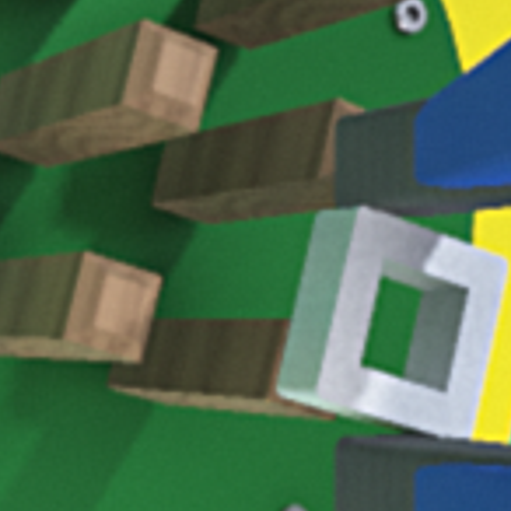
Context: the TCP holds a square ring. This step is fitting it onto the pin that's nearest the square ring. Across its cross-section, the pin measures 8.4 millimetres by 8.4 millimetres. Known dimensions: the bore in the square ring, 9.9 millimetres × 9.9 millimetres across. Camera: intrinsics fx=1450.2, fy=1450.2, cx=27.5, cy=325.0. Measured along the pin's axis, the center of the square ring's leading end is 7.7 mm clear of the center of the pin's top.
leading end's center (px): [370, 326]
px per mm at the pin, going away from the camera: 8.5
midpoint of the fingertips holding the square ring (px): [380, 325]
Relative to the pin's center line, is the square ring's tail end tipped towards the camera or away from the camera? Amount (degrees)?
0.0°
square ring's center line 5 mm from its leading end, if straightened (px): [404, 326]
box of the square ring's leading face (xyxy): [272, 208, 462, 439]
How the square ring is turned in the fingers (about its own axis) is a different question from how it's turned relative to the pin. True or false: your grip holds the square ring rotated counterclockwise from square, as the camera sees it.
False
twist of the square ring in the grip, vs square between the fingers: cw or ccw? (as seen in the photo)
cw
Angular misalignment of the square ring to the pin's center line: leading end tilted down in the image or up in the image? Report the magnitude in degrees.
up, 0.1°
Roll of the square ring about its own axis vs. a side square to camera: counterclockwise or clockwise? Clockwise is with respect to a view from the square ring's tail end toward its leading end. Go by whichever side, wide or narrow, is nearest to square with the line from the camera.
clockwise
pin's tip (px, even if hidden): [320, 370]
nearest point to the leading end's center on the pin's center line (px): [369, 372]
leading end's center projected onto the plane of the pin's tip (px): [322, 326]
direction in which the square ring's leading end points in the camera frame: [-0.40, 0.00, 0.91]
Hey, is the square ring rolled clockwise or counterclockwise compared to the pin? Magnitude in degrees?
0.0°
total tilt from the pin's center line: 0.1°
